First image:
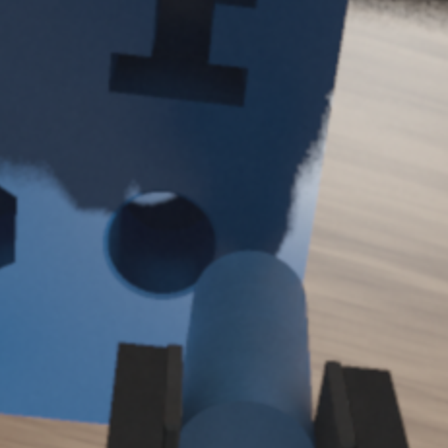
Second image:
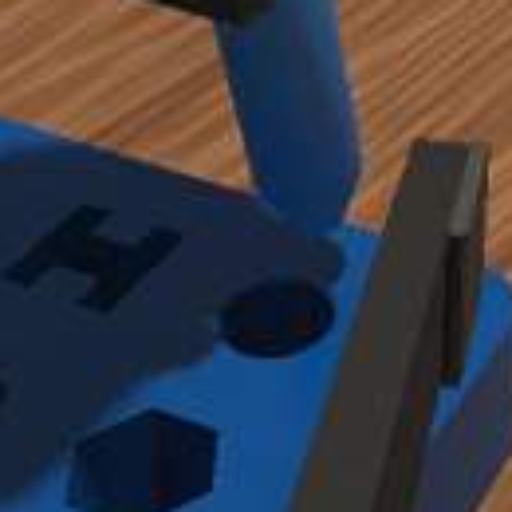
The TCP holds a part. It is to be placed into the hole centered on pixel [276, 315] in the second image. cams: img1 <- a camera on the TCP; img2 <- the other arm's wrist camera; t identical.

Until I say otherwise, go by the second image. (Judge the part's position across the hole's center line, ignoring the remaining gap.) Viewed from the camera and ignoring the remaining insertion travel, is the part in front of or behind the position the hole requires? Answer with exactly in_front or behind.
behind
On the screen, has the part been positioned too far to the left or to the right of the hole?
It has been positioned too far to the right.
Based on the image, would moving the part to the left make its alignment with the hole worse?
No
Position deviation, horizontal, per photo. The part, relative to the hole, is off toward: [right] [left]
Right
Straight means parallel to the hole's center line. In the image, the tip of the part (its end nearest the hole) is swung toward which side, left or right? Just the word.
right
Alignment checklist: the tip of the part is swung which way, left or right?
right
